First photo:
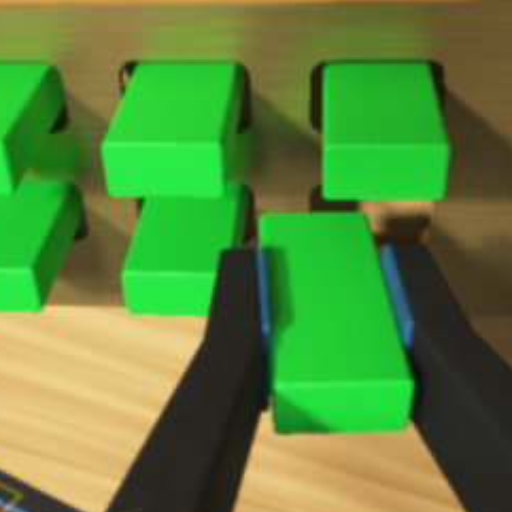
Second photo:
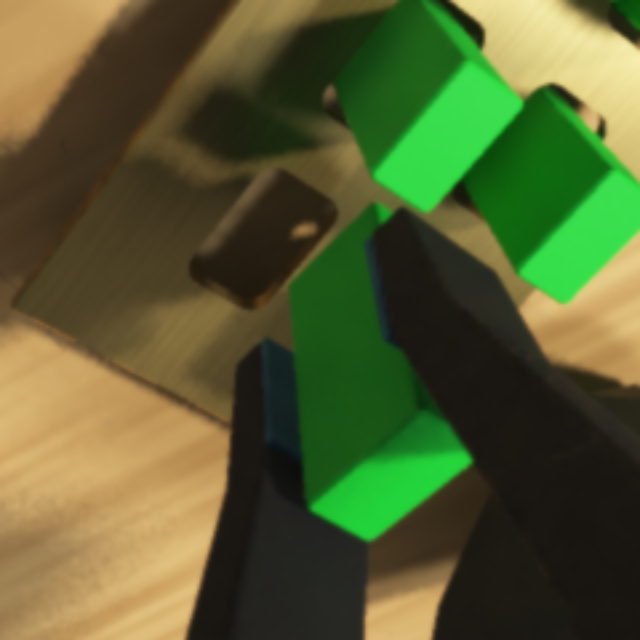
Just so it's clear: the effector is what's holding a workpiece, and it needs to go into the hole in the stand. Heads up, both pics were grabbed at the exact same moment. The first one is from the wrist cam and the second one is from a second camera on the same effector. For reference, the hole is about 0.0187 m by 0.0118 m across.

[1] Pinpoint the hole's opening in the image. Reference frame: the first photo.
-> (369, 215)
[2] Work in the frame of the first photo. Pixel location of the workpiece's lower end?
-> (312, 235)
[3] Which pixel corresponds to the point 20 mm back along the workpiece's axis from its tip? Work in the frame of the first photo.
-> (329, 333)
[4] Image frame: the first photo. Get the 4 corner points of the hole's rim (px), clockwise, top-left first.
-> (309, 183), (435, 184), (428, 247), (308, 245)
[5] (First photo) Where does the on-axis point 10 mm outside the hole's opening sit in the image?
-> (372, 256)
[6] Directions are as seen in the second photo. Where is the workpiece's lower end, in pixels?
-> (355, 260)
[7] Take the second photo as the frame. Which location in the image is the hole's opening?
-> (262, 241)
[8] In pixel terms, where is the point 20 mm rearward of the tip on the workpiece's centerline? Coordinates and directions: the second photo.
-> (377, 384)
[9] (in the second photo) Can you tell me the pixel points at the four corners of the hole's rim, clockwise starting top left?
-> (270, 159), (347, 209), (256, 317), (179, 273)
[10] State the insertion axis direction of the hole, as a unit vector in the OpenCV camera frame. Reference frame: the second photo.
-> [-0.09, -0.47, 0.88]
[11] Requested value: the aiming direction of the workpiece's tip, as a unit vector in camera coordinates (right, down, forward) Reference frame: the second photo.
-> [-0.03, -0.55, 0.83]
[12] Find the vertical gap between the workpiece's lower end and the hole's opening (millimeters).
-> 12
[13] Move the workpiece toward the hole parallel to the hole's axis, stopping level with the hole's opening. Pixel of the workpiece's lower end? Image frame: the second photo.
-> (338, 210)
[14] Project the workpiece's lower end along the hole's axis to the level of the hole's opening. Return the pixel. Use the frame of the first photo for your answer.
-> (313, 187)
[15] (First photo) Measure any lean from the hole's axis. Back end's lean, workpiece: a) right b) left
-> a
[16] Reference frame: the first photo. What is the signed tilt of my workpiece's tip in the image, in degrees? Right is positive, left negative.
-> -6.5°
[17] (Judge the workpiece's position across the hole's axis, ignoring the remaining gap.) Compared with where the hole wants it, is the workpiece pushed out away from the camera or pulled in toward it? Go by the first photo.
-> Pulled in
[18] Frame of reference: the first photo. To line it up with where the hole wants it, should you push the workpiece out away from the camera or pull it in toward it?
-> Push out
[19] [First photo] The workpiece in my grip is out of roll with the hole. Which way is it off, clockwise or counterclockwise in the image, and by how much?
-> Clockwise, by 2.0°.
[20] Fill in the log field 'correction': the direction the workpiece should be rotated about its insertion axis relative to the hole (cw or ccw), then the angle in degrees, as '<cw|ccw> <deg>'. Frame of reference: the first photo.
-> ccw 2.0
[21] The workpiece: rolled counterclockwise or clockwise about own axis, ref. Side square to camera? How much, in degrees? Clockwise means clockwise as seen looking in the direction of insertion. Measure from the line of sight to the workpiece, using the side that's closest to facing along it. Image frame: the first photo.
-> 10.4 deg clockwise
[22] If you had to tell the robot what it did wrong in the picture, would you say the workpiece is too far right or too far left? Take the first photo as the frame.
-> I'd say it's too far left.
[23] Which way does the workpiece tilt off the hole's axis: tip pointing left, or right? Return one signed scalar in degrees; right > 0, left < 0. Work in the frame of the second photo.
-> 4.6
